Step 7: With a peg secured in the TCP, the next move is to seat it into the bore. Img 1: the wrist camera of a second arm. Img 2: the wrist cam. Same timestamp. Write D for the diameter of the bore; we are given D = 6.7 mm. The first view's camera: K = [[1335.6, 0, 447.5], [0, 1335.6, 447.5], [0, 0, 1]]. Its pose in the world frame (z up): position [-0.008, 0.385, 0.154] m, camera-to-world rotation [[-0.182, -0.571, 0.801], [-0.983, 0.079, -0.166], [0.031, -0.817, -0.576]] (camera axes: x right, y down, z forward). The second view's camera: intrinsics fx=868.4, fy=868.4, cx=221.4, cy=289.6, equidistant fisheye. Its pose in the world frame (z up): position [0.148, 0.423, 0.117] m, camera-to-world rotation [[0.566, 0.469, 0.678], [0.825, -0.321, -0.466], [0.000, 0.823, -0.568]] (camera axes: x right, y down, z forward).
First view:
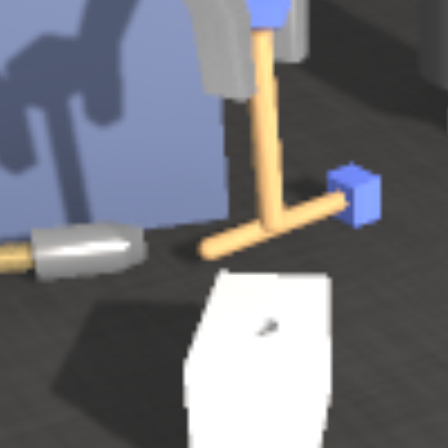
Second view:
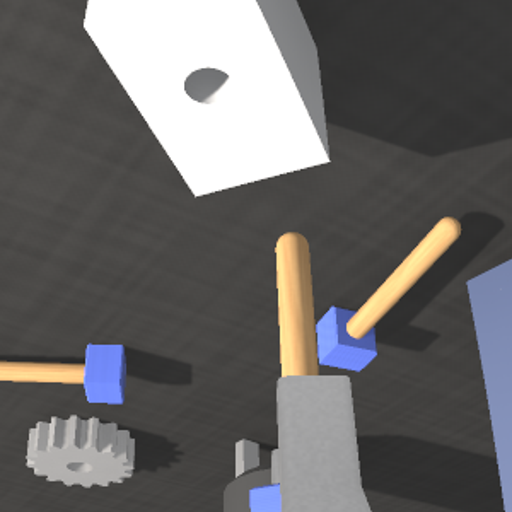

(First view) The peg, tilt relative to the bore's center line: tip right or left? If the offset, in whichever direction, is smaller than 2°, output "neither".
neither
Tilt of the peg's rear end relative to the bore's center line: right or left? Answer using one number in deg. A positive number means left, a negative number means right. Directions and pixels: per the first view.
1
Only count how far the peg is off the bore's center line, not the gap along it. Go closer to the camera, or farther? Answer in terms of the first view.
Closer.
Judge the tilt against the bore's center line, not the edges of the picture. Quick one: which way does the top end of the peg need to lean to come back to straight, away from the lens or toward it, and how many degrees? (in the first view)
Away from the lens, 3°
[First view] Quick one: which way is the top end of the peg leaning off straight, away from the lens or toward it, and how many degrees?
Toward the lens, 3°
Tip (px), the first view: [272, 231]
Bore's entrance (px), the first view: [259, 326]
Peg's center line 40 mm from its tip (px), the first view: [257, 41]
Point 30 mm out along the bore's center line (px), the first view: [250, 177]
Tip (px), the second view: [291, 236]
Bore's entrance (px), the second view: [208, 86]
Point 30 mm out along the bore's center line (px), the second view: [205, 260]
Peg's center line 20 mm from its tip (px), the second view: [298, 340]
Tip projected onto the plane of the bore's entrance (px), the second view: [290, 213]
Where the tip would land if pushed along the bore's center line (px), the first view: [273, 252]
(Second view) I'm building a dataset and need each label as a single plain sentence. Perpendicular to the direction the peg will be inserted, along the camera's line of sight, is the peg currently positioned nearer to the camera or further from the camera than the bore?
It is positioned further from the camera.
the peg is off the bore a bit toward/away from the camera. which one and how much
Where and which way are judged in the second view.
away, 28.2 mm
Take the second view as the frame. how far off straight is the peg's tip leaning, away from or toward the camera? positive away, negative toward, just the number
+3°
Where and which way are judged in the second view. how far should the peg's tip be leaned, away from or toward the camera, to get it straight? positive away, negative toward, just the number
-3°
